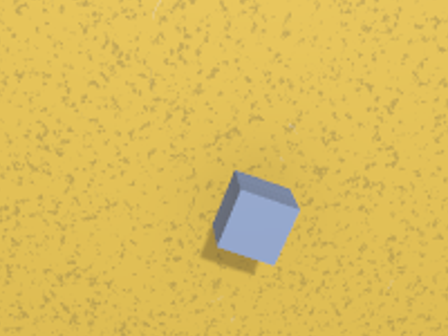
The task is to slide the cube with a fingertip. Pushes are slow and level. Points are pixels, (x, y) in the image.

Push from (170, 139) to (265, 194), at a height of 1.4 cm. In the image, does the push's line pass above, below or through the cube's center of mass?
Above it

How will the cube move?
It slides, and turns clockwise by about 40° (seen from above).
